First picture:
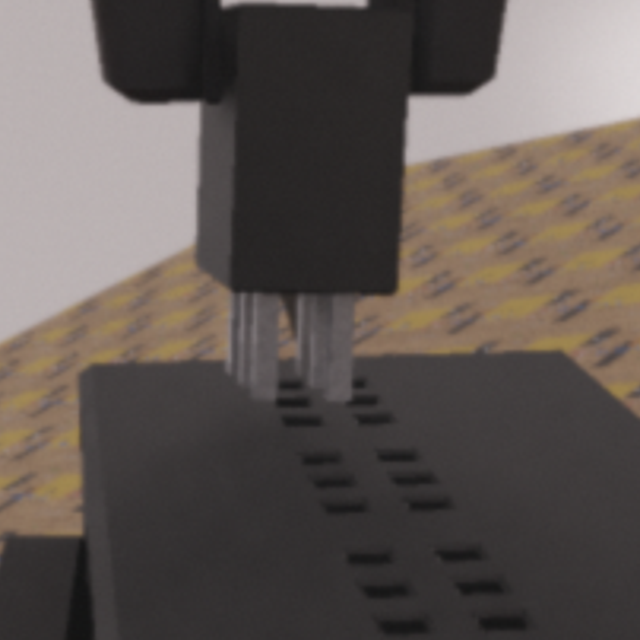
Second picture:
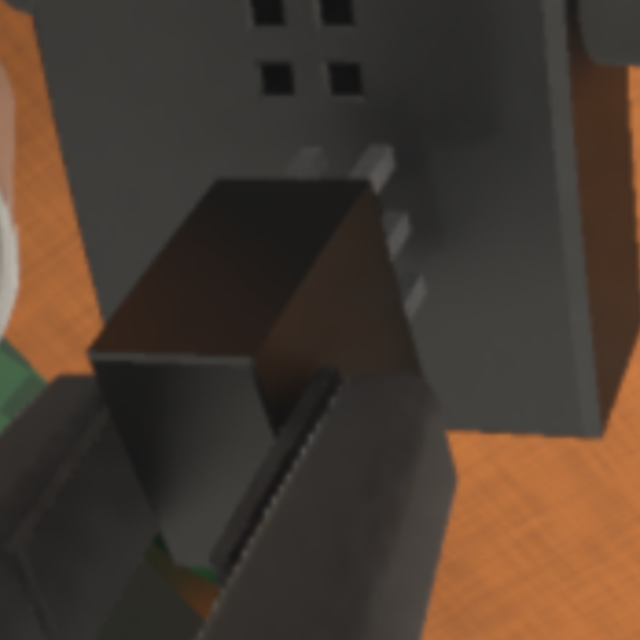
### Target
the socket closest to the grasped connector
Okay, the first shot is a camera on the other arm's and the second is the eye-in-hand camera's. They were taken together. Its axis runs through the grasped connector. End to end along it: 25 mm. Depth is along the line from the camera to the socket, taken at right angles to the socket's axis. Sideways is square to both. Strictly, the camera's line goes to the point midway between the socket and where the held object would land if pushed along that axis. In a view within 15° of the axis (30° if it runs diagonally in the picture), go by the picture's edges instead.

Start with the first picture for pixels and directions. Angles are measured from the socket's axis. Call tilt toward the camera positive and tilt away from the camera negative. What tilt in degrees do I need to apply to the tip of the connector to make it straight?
-5°
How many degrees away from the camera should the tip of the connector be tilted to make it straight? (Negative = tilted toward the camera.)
5°
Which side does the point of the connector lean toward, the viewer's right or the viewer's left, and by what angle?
The viewer's left, 2°
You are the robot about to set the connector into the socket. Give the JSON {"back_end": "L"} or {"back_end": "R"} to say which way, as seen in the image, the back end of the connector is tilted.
{"back_end": "R"}
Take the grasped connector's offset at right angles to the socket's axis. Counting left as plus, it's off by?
3.0 mm
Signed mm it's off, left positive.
3.0 mm
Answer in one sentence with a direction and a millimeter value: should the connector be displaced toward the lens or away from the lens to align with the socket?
It should be displaced 5.4 mm away from the lens.
